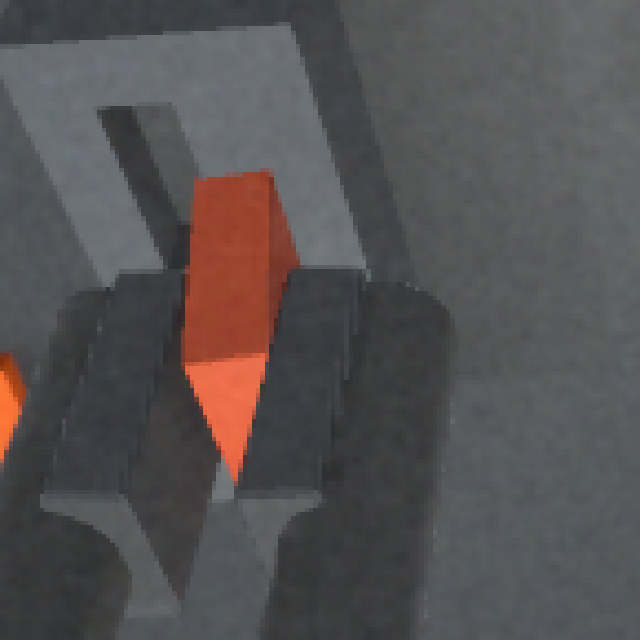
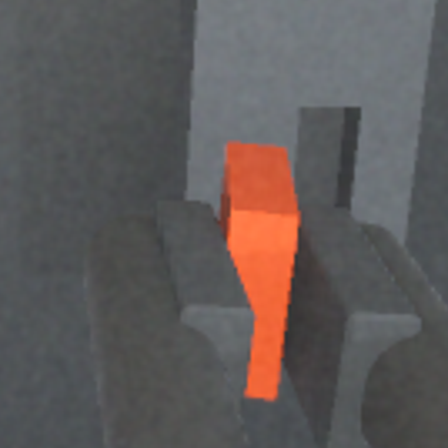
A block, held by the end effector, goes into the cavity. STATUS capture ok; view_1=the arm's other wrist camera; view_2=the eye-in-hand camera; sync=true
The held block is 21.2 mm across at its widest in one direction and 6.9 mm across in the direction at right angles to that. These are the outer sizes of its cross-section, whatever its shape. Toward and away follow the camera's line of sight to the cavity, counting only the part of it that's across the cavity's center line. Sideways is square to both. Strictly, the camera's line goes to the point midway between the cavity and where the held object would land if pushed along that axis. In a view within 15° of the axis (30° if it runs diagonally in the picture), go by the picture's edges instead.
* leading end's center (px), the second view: [246, 225]
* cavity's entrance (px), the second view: [322, 186]
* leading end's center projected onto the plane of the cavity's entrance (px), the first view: [278, 179]
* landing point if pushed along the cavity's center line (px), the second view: [233, 188]

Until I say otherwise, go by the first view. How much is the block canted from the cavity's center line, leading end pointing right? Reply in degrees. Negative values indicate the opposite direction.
-8.4

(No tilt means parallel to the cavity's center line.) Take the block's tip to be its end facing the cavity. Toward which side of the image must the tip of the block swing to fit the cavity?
Right
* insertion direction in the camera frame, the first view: [-0.02, -0.72, 0.69]
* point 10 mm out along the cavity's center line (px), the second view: [341, 220]
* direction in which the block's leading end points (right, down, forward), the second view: [0.19, -0.28, 0.94]

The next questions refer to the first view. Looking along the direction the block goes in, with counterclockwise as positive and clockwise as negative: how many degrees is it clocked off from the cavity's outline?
-2.4°

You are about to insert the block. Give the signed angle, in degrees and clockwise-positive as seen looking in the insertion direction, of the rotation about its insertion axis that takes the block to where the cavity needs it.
-2.4°
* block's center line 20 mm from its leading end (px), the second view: [253, 298]

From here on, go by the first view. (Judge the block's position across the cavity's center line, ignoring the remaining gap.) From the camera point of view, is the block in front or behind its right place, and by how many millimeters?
In front, 5.7 mm

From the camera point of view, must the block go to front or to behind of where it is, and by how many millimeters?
To behind, 5.7 mm
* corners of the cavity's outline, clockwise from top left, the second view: [300, 107], [361, 107], [344, 262], [286, 261]
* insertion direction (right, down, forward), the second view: [0.06, -0.35, 0.94]
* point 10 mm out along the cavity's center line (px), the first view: [147, 258]
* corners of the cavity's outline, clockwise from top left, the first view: [94, 108], [171, 102], [236, 265], [166, 270]

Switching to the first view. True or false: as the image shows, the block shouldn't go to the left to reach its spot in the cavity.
False

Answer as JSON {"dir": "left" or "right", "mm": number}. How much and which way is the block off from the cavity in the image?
{"dir": "right", "mm": 9.9}
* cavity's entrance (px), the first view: [169, 190]
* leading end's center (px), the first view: [260, 252]

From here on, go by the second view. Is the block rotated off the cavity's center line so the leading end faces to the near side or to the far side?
far side
